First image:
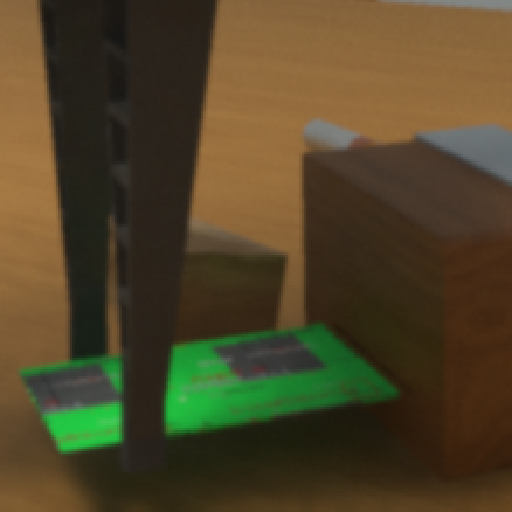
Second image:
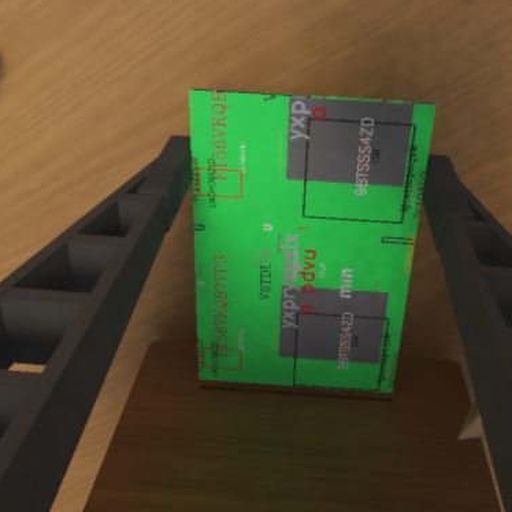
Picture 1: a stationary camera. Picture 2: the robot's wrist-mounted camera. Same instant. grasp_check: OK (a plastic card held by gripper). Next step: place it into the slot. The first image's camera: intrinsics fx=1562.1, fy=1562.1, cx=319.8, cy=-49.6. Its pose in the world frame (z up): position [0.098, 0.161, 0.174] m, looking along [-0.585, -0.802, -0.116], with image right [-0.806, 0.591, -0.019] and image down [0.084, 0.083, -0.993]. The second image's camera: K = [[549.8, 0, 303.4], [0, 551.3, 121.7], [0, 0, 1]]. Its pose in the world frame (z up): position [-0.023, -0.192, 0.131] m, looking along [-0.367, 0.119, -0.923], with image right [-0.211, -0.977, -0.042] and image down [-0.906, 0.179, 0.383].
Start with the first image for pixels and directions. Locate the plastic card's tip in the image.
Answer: (359, 357)
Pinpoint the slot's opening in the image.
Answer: (370, 356)
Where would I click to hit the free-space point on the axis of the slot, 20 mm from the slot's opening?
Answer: (300, 367)
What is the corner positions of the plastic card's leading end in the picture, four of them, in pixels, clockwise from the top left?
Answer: (324, 325), (398, 390), (398, 394), (324, 328)
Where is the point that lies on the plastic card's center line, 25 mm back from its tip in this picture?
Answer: (270, 372)
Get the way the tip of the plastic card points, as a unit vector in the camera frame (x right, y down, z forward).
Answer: [0.93, -0.06, 0.36]
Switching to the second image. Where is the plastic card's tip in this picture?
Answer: (295, 385)
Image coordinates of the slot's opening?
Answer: (294, 393)
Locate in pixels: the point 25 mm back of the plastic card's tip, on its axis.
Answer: (299, 314)
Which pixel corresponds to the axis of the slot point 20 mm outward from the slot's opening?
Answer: (297, 338)
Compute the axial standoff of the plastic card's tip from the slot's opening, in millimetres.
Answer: 3.2 mm
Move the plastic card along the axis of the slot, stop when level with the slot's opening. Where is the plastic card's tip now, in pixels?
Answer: (294, 393)
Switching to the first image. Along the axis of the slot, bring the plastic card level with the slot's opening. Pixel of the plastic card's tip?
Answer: (370, 355)
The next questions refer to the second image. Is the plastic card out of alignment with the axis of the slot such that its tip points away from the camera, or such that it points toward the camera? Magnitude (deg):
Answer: 0°
